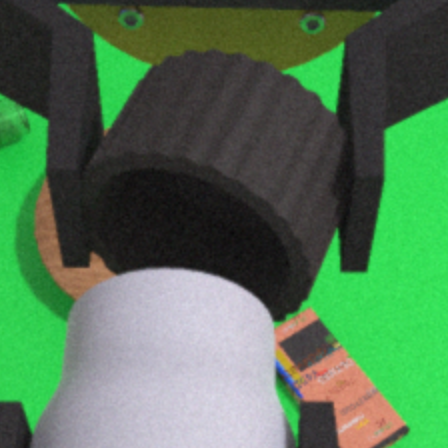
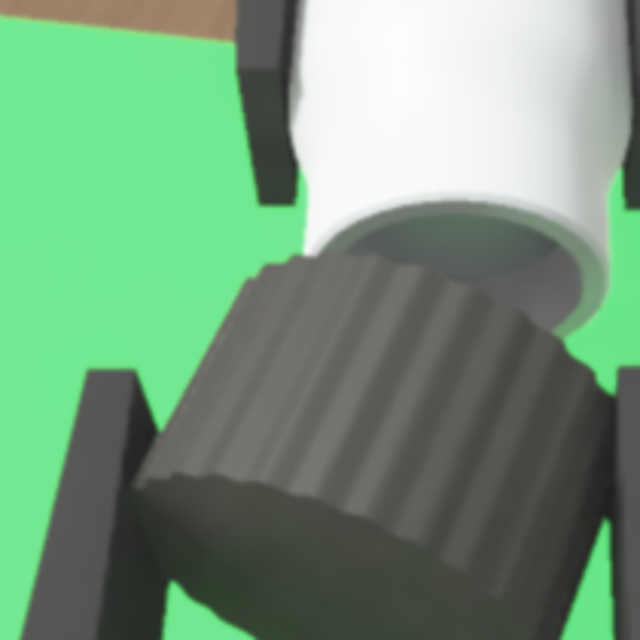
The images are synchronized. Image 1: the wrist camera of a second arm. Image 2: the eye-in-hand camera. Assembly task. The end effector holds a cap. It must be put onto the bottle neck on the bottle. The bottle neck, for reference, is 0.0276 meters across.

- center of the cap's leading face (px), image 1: x=190, y=246
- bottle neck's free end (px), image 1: x=171, y=329
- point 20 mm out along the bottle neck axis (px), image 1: x=177, y=215
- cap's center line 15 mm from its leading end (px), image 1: x=228, y=171
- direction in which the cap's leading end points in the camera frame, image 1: [-0.34, 0.77, -0.54]
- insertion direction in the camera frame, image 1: [0.00, 0.82, -0.57]
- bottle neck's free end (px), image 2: x=457, y=287
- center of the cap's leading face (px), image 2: x=428, y=385
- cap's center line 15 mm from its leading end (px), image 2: x=358, y=539
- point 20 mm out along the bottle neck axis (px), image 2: x=454, y=489
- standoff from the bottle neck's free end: 12 mm
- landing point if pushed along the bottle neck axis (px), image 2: x=431, y=269
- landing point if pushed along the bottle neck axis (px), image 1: x=187, y=316
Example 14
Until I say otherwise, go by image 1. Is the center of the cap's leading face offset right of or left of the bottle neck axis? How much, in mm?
2 mm right
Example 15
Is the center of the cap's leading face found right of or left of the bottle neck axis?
right
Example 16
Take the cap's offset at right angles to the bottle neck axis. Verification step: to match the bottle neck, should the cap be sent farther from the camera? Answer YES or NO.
YES
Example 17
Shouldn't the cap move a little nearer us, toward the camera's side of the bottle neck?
No
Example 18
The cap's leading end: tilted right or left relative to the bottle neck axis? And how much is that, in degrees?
20° left
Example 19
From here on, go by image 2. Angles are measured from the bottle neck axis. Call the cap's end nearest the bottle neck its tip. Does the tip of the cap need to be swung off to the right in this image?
No.
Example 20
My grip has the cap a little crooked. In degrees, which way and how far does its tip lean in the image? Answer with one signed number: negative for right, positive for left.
-20°
